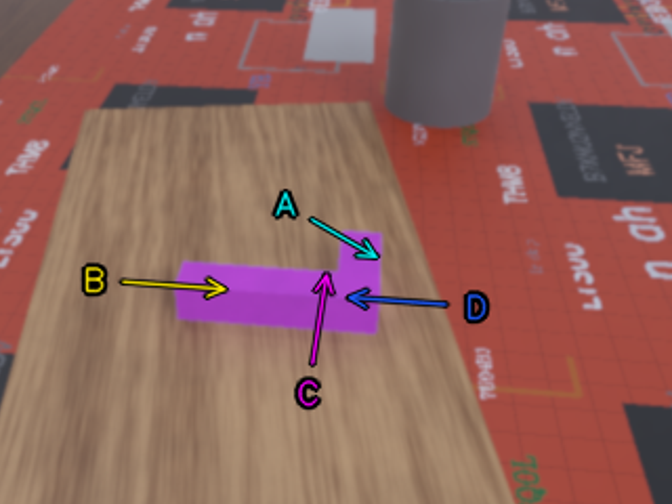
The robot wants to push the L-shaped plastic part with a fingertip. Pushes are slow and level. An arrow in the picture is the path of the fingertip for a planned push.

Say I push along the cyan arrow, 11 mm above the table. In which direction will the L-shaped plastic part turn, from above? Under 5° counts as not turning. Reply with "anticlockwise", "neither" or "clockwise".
clockwise

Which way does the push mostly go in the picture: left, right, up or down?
right

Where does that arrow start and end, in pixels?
From (311, 219) to (375, 256)
